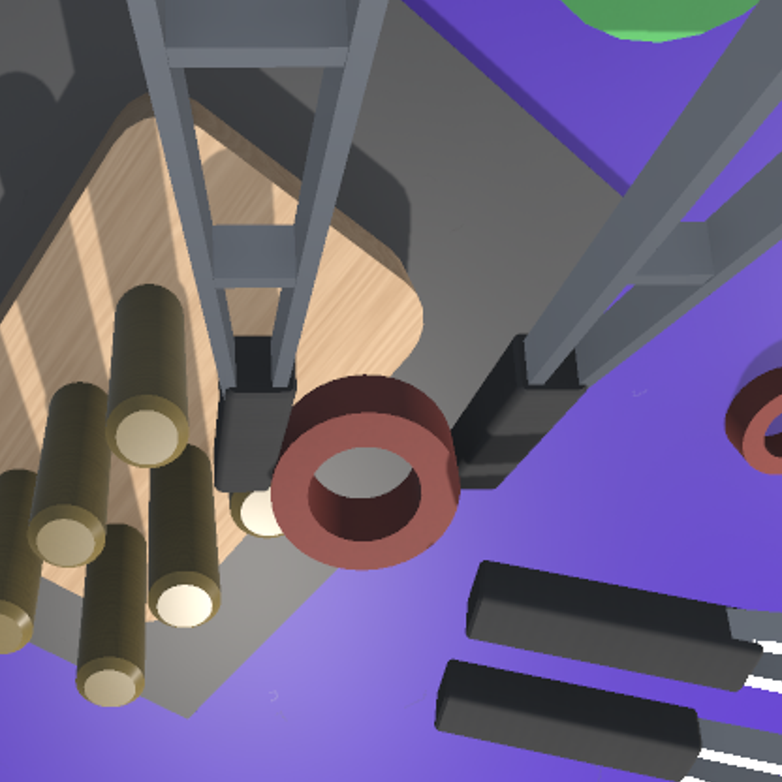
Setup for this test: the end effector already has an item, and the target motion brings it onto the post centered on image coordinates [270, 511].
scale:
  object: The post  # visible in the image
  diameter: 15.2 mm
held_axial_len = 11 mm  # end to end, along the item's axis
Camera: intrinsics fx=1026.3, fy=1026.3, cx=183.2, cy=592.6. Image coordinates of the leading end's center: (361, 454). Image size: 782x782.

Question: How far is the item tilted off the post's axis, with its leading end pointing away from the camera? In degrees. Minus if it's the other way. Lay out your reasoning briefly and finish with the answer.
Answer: If it were straight, the item would be seen about 33° from end-on
It's seen about 31° from end-on
Its back end leans 33 - 31 = 2° nearer to the camera, so its leading end points further from the camera
So: +2
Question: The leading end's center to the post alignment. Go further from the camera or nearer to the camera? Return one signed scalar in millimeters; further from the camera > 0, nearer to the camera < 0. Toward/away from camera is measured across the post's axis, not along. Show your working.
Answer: Leading end at (361, 454), post at (270, 511)
Gap along the axis ≈ 30.1 mm
Pushed straight on, it lands at (335, 363)
Its miss has a component of 130.2 px nearer to the camera
Scale that way ≈ 4.75 px/mm
Offset = 130.2 / 4.75 = 27.4 mm
So: +27.4
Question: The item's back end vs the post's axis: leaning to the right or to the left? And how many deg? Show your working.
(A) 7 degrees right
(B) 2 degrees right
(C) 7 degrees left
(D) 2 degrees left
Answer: Leading end at (361, 454)
10 mm back along its center line: (363, 490)
If it were straight, that would be at (372, 490)
The difference has a component of 8.8 px to the left
At about 7.19 px/mm, that's 8.8 / 7.19 = 1.2 mm
Its back end leans asin(1.2 / 10) = 7° that way, so its leading end points to the right
So: C
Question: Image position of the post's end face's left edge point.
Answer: (241, 518)
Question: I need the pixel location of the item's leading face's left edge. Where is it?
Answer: (275, 467)
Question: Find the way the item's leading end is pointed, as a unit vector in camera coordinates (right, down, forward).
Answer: [0.11, -0.62, 0.78]
